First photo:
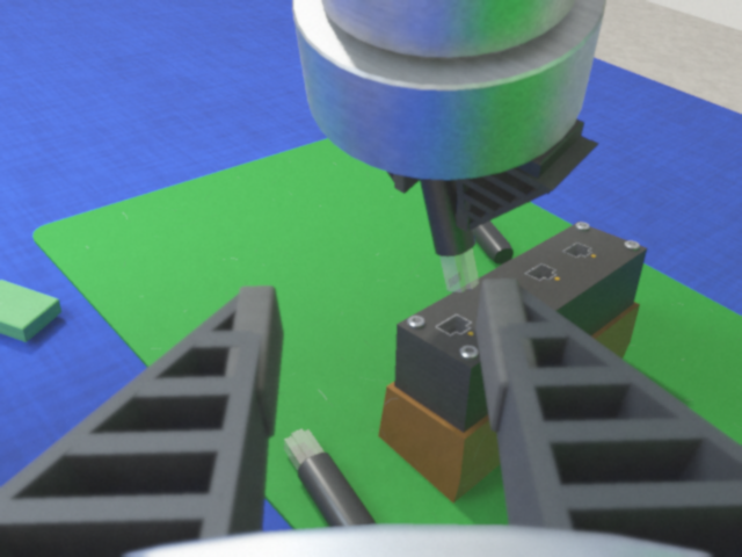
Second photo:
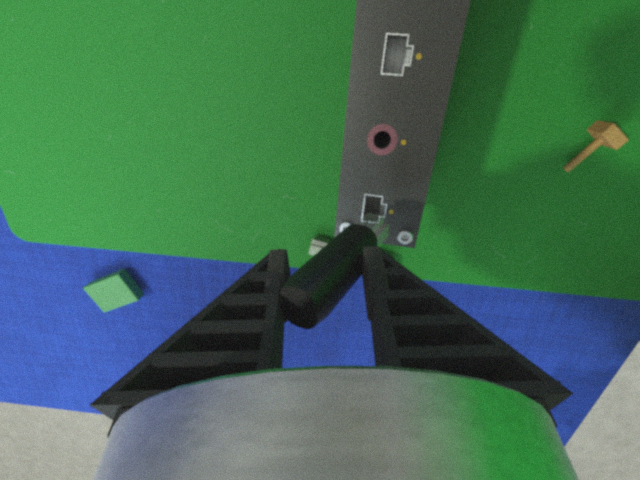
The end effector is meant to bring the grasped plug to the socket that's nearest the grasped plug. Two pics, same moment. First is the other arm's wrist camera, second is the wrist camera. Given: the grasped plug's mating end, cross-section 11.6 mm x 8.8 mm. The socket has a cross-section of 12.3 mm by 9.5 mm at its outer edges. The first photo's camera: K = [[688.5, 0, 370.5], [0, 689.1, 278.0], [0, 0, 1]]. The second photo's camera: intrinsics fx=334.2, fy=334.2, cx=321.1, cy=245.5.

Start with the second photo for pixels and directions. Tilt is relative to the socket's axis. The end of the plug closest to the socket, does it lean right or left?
It leans right.
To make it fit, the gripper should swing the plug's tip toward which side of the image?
Left
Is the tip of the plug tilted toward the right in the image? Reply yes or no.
yes
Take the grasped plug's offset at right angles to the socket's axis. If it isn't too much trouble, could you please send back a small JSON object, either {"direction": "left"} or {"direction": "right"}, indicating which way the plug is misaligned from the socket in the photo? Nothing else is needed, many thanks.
{"direction": "right"}
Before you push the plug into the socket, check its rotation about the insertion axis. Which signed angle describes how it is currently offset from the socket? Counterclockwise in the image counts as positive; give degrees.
+6°
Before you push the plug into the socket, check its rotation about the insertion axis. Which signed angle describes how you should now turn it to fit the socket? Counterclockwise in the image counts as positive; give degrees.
-6°
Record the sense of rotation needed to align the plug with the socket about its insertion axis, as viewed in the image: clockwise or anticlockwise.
clockwise
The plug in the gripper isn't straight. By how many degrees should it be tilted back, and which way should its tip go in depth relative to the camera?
4°, tip away from the camera
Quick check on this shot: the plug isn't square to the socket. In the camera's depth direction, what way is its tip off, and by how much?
Toward the camera, 4°
